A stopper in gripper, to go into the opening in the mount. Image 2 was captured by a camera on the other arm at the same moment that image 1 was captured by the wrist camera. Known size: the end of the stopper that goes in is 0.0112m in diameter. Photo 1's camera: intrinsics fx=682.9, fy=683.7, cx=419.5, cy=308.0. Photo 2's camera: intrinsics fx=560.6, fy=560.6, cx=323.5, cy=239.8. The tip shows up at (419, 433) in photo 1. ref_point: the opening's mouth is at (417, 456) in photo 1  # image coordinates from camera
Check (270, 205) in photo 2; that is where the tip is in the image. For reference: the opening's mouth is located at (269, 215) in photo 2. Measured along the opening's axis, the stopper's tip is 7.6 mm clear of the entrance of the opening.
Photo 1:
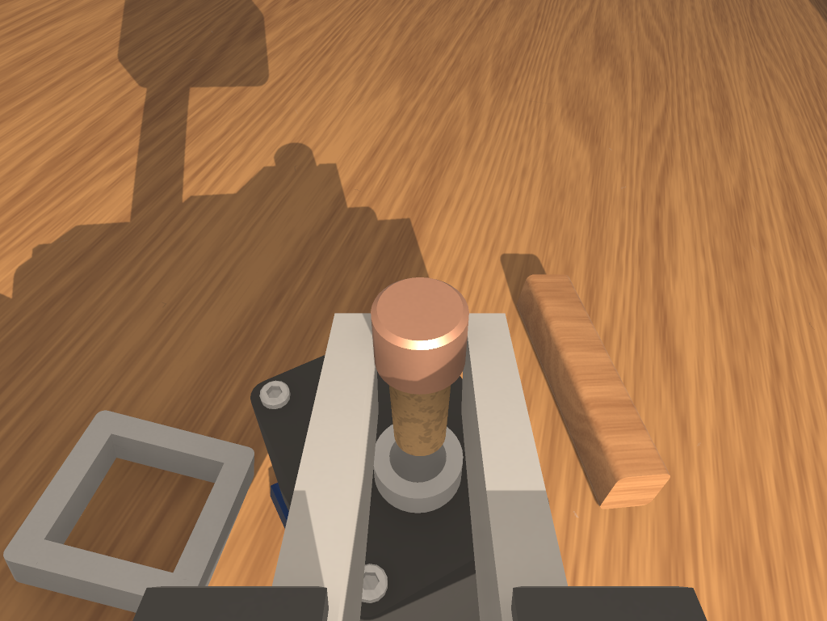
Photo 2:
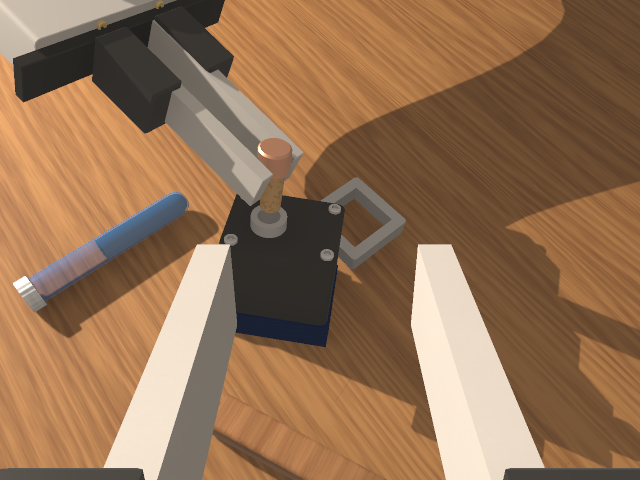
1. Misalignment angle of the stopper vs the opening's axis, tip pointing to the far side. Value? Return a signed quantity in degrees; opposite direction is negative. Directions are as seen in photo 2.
1
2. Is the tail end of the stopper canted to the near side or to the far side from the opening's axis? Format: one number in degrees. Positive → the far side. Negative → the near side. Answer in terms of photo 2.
-1
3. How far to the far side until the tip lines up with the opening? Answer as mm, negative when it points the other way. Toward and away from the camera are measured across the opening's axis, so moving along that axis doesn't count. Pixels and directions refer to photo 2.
0.8
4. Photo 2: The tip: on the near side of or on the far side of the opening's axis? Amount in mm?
Near side, 0.8 mm
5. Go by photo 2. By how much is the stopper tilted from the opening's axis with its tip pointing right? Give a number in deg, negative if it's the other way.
-2
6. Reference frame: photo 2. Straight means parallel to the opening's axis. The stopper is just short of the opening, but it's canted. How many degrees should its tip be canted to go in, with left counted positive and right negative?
-2°
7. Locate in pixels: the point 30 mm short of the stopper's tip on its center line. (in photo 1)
(419, 334)
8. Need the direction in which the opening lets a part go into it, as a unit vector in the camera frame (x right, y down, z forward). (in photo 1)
[0.00, 0.65, 0.76]
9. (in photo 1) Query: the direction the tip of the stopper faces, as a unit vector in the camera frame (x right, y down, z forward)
[0.00, 0.68, 0.73]
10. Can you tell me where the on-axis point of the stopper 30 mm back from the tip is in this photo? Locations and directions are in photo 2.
(274, 158)
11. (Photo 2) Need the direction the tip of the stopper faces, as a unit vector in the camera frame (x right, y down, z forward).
[-0.13, 0.68, 0.72]
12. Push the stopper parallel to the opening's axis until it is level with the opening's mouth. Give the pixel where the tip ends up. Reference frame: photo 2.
(269, 217)
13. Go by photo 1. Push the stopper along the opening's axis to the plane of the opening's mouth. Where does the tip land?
(419, 452)
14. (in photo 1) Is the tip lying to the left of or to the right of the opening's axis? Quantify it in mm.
Right, 0.4 mm
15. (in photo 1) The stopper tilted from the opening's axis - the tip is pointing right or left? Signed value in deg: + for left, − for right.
0
